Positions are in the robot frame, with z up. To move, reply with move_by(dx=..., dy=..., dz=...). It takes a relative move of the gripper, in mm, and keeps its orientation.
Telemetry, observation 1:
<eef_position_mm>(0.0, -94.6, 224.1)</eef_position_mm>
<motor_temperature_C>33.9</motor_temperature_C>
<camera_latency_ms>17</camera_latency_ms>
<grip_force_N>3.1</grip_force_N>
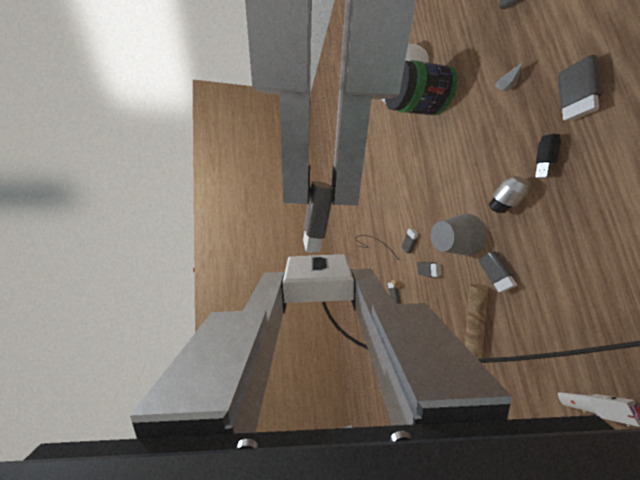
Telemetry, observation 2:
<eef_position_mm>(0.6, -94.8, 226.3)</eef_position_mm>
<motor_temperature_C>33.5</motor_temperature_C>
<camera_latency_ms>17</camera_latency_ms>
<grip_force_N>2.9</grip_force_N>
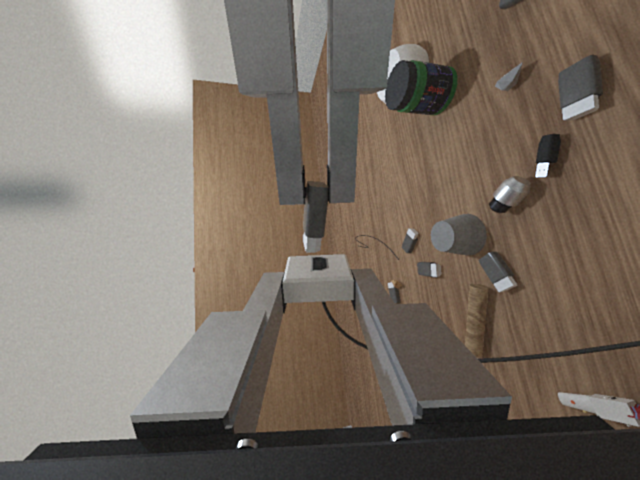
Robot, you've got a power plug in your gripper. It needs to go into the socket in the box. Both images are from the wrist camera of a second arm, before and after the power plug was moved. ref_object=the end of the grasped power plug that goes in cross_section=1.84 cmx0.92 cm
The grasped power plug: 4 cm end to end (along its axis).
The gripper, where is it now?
(0.6, -94.8, 226.3)
